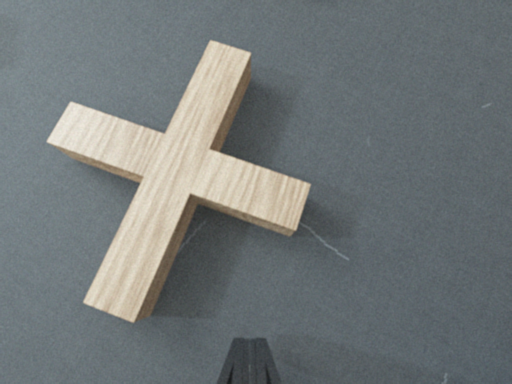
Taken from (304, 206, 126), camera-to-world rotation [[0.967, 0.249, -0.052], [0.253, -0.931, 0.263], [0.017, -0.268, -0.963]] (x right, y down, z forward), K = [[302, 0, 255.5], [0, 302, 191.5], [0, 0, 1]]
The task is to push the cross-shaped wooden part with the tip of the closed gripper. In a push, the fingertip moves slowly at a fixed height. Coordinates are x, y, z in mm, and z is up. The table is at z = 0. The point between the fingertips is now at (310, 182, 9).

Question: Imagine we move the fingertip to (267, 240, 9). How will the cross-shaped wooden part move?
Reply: It slides along with almost no turn.

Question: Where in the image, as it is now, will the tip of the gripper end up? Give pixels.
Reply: (183, 168)

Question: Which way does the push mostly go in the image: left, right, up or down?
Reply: up

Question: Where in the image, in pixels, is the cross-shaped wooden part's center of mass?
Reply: (182, 170)

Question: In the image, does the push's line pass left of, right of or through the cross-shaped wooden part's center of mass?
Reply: Through it

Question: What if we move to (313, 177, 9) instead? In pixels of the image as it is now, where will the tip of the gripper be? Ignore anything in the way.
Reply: (254, 367)

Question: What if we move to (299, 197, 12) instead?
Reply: (229, 296)

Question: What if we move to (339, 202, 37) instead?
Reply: (368, 325)
